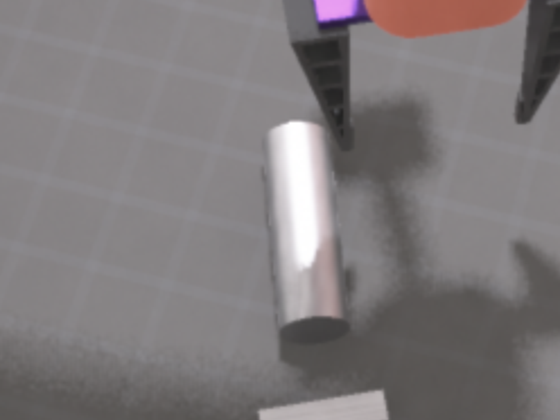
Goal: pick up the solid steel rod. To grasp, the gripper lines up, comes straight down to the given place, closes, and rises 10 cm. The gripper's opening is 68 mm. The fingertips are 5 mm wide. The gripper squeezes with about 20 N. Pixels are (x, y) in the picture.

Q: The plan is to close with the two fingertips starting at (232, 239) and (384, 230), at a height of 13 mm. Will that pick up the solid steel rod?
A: Yes.
